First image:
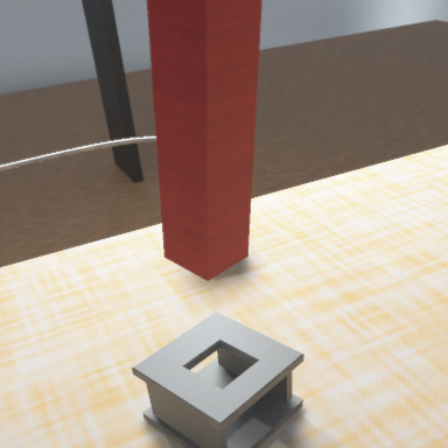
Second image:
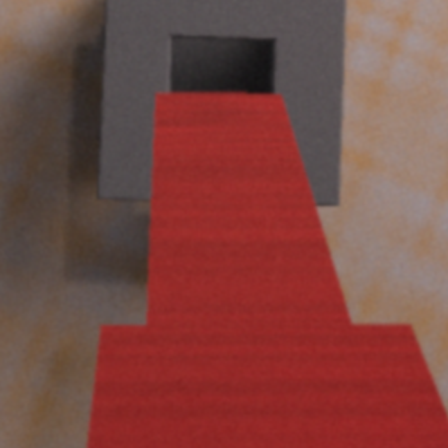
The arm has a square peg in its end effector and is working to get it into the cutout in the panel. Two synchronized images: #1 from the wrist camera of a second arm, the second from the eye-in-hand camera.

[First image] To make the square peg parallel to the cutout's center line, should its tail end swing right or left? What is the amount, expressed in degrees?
5° left
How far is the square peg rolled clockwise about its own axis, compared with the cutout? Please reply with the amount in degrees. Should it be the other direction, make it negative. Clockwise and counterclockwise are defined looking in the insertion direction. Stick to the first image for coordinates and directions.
-1
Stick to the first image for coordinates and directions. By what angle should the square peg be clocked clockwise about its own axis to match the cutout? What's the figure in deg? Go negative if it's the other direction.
1
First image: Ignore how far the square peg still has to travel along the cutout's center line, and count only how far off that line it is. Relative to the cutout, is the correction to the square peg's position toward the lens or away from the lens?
Away from the lens
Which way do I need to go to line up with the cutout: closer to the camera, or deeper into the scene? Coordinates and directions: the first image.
Deeper into the scene.
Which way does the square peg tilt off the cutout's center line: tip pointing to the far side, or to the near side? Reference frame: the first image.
Far side
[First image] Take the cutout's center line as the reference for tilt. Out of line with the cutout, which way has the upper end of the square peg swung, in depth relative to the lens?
Toward the lens
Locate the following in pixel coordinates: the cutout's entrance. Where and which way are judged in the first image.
[221, 363]
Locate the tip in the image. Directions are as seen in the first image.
[206, 257]
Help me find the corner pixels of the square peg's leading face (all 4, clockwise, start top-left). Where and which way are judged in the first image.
[164, 257], [205, 235], [248, 256], [207, 281]
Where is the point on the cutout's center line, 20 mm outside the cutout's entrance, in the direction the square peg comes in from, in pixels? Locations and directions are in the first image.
[216, 315]
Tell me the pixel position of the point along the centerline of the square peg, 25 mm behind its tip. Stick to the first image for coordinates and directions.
[205, 173]
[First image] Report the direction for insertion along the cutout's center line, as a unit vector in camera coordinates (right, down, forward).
[0.05, 0.77, 0.64]
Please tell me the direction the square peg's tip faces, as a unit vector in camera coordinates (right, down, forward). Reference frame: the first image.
[-0.04, 0.73, 0.68]
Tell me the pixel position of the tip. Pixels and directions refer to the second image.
[217, 154]
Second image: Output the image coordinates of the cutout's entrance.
[220, 91]
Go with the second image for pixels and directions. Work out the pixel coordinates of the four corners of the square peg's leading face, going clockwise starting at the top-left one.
[155, 92], [281, 93], [277, 216], [152, 216]
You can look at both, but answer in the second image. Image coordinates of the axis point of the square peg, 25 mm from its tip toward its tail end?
[226, 235]
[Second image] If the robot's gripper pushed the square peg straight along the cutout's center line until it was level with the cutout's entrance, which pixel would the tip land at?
[211, 91]
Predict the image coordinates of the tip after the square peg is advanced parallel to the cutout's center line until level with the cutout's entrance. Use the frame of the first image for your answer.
[218, 365]
